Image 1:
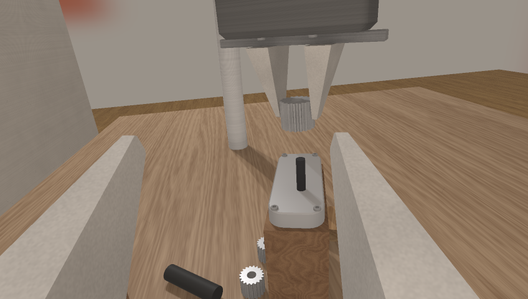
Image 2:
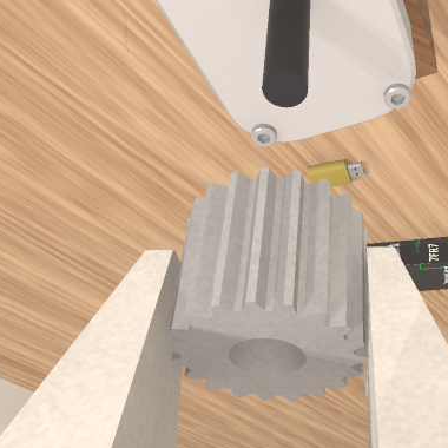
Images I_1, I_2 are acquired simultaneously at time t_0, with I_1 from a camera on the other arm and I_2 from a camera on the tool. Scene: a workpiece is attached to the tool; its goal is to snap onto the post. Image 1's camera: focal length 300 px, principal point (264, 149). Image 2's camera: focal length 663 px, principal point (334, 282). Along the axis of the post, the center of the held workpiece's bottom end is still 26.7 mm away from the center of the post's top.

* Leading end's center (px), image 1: (298, 126)
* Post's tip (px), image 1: (300, 158)
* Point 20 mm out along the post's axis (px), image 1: (299, 134)
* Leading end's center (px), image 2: (278, 230)
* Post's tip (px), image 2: (284, 89)
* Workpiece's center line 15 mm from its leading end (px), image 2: (270, 323)
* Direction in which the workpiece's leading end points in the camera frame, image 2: [0.02, -0.82, 0.58]
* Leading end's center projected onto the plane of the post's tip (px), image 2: (285, 102)
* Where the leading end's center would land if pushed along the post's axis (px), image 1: (299, 160)
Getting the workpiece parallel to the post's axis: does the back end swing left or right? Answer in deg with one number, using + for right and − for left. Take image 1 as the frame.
1
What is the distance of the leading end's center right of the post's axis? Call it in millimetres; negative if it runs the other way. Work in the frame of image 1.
-1.0
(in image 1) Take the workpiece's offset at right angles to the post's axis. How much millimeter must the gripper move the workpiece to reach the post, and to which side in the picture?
1.0 mm to the right
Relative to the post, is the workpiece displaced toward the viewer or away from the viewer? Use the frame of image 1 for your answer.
Toward the viewer
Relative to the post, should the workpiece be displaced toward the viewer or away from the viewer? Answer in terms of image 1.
Away from the viewer
